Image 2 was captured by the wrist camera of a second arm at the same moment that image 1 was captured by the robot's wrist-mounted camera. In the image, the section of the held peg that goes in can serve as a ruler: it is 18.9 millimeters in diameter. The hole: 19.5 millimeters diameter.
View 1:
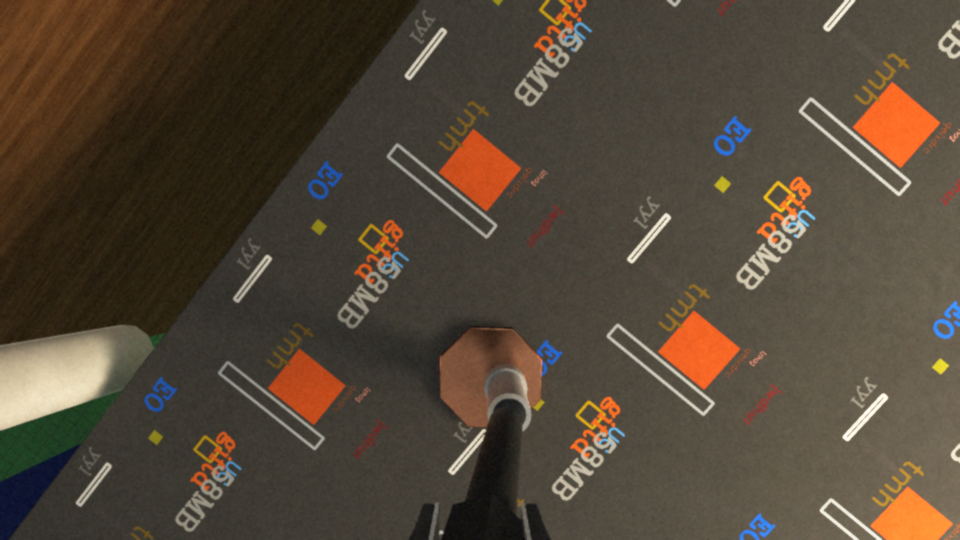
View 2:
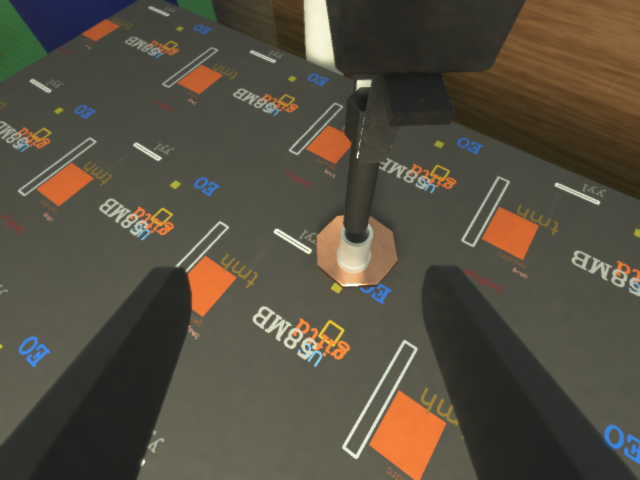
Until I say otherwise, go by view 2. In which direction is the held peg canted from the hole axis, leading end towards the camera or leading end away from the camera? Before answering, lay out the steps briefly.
Leading end at x=355, y=223
50 mm back along its center line: x=362, y=174
If it were straight, that would be at x=360, y=182
The difference has a component of 8.6 px away from the camera
At about 1.22 px/mm, that's 8.6 / 1.22 = 7.0 mm
Its tail end leans asin(7.0 / 50) = 8° that way, so its leading end points towards the camera
Answer: towards
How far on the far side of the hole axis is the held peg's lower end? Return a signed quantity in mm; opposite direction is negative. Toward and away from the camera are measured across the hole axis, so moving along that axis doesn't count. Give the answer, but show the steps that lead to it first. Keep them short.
View 2: leading end at x=355, y=223, hole at x=356, y=232
View 1: leading end at x=505, y=424, hole at x=509, y=414
Let g be the gap along the axis, d the offset away from view 2's camera, and s the offset to the right in view 2
s ≈ -1.8 mm
In view 2 it looks 6.7 mm out along the axis: 0.51 g + 0.86 d + 0.01 s = 6.7
In view 1 it looks 4.7 mm out along the axis: 0.44 g - 0.33 d - 0.84 s = 4.7
Solving: g = 9.1 mm, d = 2.4 mm
Answer: +2.4
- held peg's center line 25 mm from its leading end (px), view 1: x=501, y=447
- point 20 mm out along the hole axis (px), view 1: x=511, y=432
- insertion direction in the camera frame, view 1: [0.02, -0.05, 1.00]
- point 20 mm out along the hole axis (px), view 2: x=358, y=218
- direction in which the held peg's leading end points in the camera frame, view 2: [-0.01, 0.60, 0.80]
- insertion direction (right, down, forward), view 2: [0.02, 0.49, 0.87]
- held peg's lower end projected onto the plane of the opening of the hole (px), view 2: x=354, y=229
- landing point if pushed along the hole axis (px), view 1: x=504, y=416
